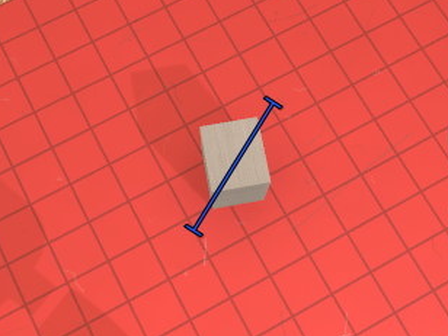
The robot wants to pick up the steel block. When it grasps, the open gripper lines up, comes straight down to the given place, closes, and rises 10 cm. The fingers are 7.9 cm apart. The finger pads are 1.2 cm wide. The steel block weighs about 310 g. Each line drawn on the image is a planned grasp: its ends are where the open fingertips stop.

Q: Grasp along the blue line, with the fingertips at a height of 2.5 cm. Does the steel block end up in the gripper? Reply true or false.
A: true
